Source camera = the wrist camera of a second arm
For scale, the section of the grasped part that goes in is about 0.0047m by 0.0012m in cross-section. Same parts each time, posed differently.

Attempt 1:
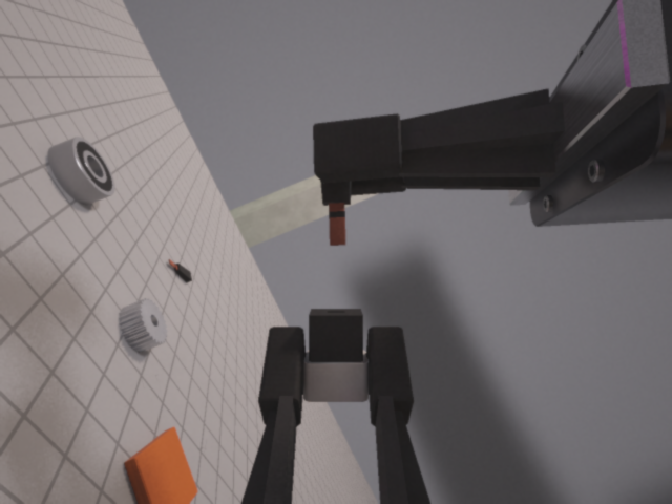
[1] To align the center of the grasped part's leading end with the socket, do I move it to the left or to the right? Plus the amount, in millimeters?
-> left, 1 mm
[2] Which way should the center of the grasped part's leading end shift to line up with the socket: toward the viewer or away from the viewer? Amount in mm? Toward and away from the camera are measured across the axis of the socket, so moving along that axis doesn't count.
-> away, 3 mm
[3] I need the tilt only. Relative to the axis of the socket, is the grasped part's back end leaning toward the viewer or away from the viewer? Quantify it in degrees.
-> away, 7.5°
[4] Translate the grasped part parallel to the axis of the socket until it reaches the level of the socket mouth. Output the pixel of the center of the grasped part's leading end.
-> (337, 313)

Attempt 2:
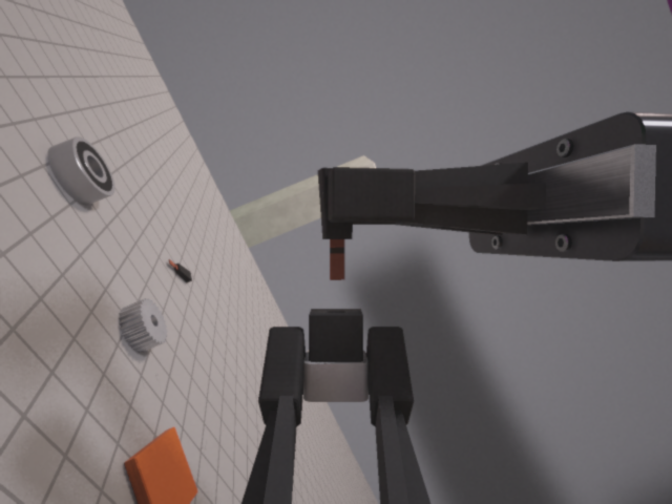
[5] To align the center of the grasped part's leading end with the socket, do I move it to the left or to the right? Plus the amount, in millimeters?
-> 0 mm
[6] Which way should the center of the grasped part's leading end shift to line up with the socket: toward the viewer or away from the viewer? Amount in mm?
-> toward, 1 mm
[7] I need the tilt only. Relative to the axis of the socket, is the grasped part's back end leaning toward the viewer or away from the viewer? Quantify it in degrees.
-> 0.0°
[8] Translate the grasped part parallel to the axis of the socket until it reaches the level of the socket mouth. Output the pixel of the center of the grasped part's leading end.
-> (337, 311)

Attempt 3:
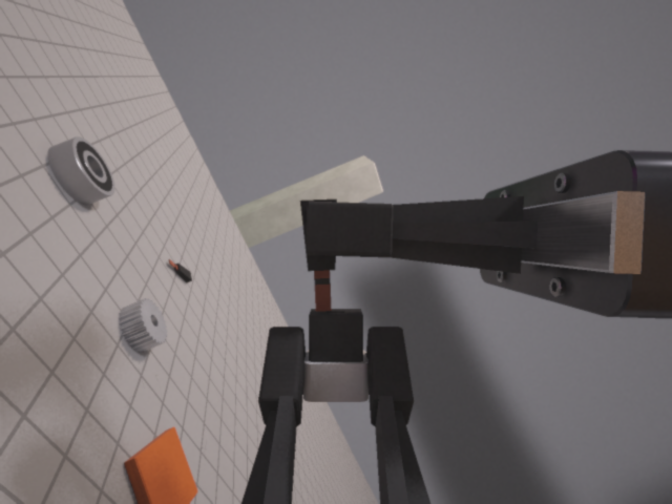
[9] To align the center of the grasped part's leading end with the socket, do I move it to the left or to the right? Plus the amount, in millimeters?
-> right, 4 mm
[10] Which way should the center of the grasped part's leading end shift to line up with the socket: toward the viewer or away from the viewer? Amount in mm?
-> 0 mm
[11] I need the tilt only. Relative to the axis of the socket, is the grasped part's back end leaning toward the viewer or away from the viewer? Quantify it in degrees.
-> toward, 1.1°
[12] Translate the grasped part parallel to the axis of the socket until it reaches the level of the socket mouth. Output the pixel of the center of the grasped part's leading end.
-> (323, 311)

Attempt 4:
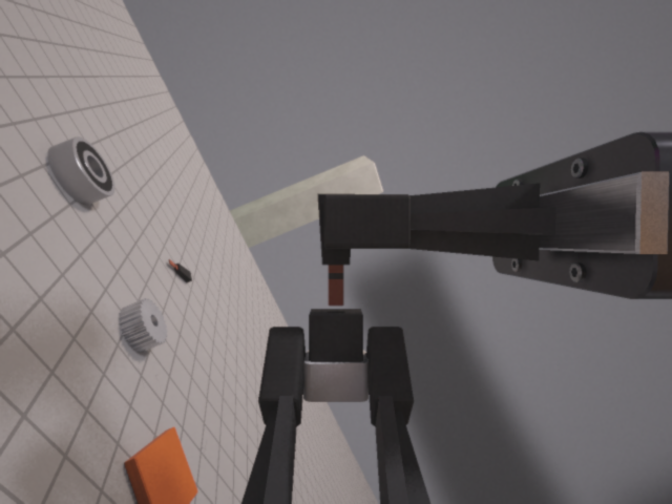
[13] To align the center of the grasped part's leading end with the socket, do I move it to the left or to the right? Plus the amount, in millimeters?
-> 0 mm
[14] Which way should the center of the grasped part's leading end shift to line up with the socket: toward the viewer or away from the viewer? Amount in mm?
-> 0 mm
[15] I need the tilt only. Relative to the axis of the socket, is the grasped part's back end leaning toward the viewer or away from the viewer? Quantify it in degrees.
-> 0.0°
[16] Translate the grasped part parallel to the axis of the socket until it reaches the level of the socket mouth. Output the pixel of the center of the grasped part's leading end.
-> (336, 311)

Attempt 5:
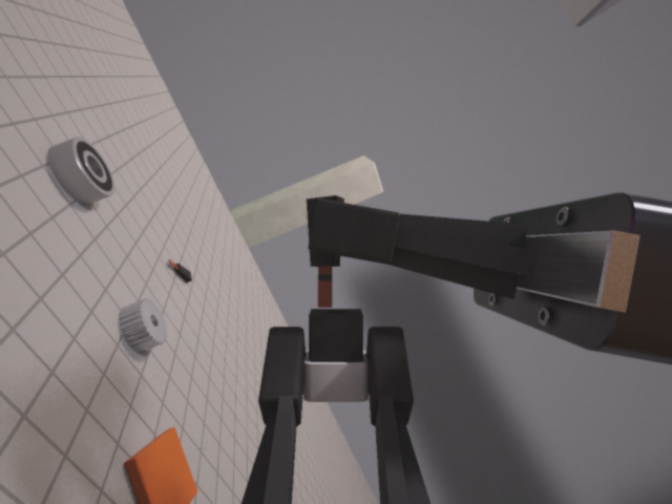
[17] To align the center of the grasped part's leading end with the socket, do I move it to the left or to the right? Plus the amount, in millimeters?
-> right, 3 mm
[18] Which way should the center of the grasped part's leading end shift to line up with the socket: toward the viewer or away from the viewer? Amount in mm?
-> 0 mm
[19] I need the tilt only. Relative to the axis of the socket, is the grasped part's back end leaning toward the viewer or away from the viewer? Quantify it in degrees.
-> away, 6.6°
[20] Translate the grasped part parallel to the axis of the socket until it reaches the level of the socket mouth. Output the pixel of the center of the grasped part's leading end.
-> (324, 311)

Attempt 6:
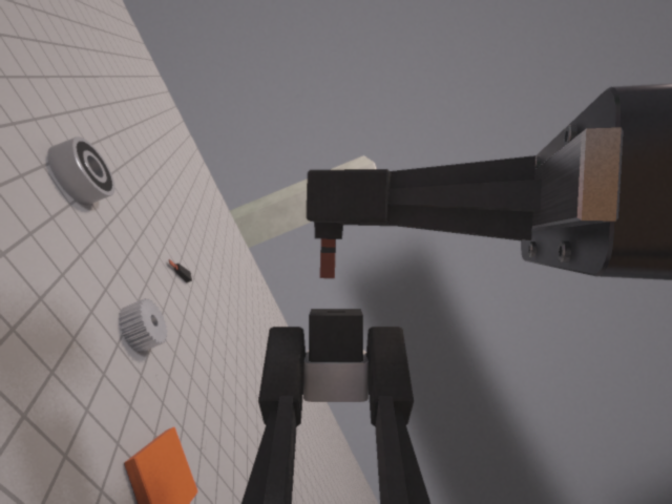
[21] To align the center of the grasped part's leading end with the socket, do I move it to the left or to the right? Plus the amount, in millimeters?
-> right, 3 mm
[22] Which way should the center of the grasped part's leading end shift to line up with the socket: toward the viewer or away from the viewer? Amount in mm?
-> toward, 6 mm
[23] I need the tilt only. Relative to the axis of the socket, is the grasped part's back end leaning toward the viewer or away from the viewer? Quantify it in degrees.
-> toward, 0.2°
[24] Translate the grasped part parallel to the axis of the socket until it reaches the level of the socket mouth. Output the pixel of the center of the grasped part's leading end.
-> (327, 308)

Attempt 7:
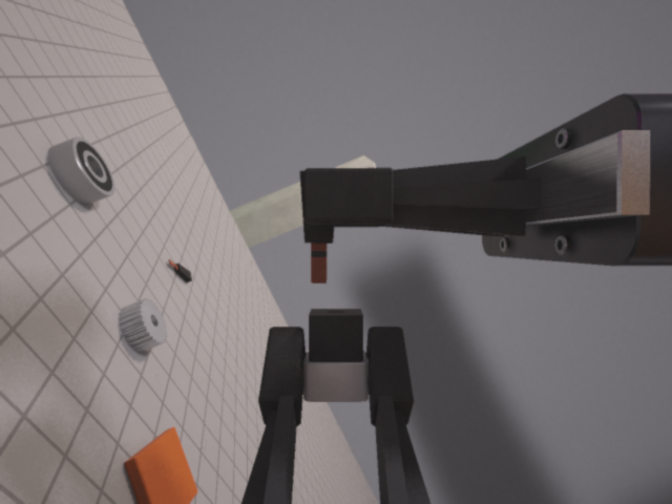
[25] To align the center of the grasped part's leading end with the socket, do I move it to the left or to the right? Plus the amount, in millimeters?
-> right, 5 mm
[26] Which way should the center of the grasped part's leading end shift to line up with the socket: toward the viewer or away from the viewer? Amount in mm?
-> toward, 1 mm
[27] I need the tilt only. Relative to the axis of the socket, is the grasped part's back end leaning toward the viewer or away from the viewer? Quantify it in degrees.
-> toward, 6.3°
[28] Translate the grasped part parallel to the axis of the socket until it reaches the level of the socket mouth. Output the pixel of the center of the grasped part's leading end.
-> (318, 311)

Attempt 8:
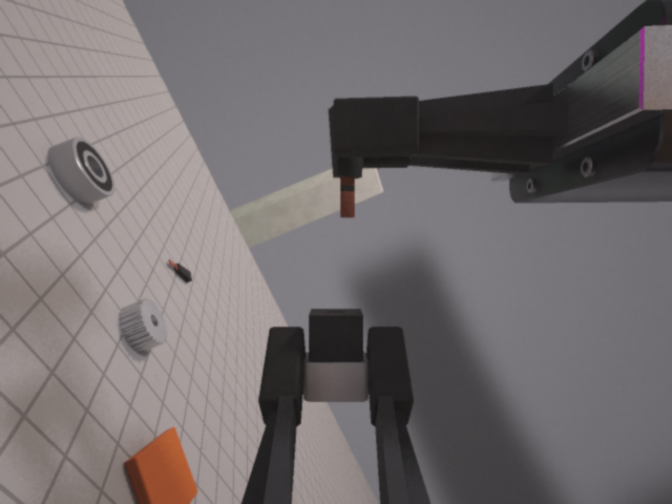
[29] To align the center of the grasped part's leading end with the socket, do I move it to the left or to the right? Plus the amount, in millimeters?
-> left, 3 mm
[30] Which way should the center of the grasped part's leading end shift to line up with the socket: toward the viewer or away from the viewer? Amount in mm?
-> toward, 4 mm
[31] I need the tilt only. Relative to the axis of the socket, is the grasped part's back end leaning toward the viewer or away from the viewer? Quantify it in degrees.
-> away, 0.3°
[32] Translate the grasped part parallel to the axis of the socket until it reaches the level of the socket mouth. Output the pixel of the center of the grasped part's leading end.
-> (347, 309)
